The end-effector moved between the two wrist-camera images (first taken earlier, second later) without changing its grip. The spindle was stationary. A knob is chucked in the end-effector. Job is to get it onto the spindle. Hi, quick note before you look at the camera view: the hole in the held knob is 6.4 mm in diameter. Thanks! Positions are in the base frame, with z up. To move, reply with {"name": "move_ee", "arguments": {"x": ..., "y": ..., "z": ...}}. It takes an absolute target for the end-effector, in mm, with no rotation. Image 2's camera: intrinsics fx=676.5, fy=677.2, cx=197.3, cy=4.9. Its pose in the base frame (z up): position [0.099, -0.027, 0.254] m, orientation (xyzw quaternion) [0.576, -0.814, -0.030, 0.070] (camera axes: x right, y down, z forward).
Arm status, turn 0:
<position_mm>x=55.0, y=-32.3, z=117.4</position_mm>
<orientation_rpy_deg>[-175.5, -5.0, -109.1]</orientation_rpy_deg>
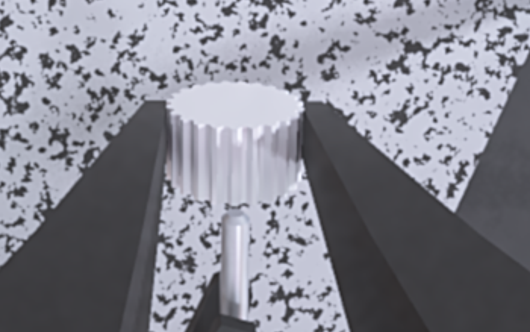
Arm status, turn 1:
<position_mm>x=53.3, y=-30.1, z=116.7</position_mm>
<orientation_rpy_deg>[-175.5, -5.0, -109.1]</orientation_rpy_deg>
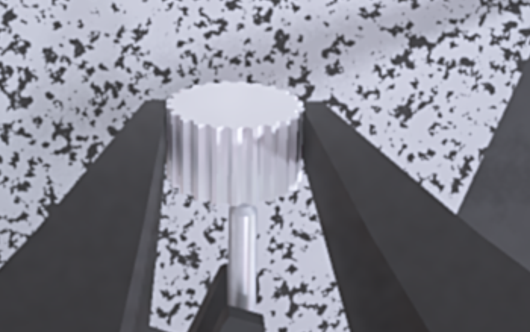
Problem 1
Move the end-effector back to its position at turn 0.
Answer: {"name": "move_ee", "arguments": {"x": 55.0, "y": -32.3, "z": 117.4}}
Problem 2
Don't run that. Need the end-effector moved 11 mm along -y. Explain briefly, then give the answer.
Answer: Now at x=53.3, y=-30.1, z=116.7
Move by x=0.0, y=-11.0, z=0.0
x: 53.3 + 0.0 = 53.3
y: -30.1 - 11.0 = -41.1
z: 116.7 + 0.0 = 116.7
Answer: {"name": "move_ee", "arguments": {"x": 53.3, "y": -41.1, "z": 116.7}}
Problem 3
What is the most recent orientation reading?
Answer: [-175.5, -5.0, -109.1]
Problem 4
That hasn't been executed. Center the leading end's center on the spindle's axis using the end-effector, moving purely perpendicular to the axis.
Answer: {"name": "move_ee", "arguments": {"x": 52.7, "y": -32.5, "z": 114.5}}
